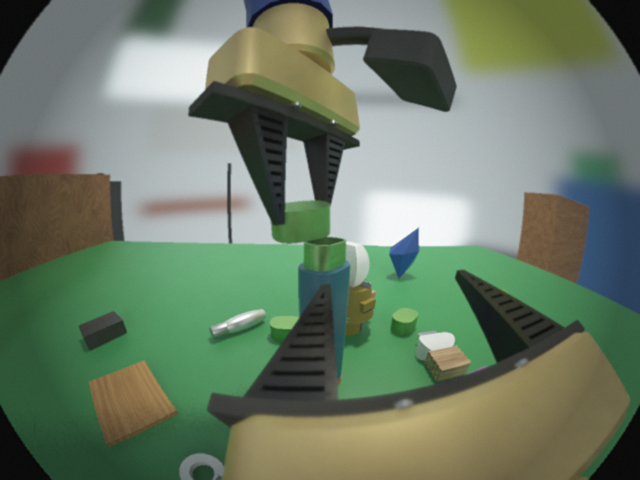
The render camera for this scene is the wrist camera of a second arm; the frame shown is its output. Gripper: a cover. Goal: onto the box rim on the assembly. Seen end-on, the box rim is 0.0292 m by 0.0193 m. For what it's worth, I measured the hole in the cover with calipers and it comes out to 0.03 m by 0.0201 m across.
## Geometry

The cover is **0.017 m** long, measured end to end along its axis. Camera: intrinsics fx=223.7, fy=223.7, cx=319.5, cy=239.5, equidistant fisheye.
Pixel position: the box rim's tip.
(325, 240)

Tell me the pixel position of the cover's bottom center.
(301, 234)

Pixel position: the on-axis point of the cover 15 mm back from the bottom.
(300, 209)

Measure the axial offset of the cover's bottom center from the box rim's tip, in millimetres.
3.5 mm

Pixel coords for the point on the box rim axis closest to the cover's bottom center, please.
(326, 234)

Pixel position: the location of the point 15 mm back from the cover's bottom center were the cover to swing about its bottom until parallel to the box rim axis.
(301, 208)

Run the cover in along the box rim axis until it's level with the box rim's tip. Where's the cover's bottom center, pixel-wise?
(301, 240)

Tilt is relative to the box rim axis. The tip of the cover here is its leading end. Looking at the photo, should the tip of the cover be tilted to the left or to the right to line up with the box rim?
To the left.

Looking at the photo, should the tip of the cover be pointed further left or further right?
It should be pointed further left.

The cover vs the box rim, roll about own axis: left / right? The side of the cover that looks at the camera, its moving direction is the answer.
Left

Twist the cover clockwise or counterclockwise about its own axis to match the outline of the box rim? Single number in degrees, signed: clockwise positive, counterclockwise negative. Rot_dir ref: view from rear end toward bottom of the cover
-26

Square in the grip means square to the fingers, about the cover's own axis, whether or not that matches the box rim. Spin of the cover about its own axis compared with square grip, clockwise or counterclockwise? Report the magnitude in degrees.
Clockwise, 26°

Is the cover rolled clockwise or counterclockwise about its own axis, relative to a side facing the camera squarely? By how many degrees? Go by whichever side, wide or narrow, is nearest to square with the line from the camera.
Counterclockwise, 23°

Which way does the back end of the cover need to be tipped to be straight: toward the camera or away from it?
The back end needs to be tipped away from the camera.
